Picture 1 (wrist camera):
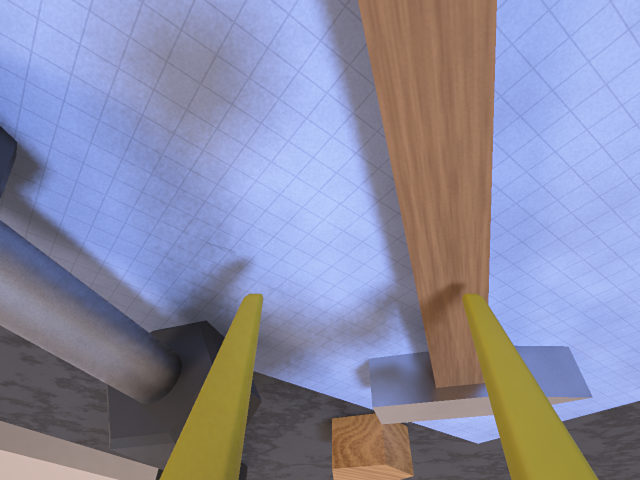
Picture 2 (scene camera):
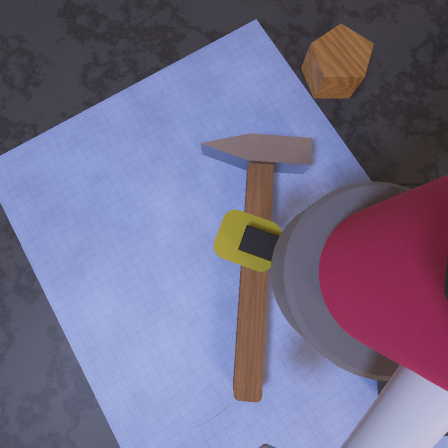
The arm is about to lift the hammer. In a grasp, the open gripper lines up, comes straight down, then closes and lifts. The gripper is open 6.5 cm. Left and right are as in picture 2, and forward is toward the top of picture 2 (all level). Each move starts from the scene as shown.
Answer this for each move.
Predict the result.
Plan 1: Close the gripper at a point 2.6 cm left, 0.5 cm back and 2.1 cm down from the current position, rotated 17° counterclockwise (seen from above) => It swings in the fingers, since they grip too far from its center of mass.
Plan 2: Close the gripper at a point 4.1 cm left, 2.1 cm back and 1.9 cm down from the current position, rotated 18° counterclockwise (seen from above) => It swings in the fingers, since they grip too far from its center of mass.
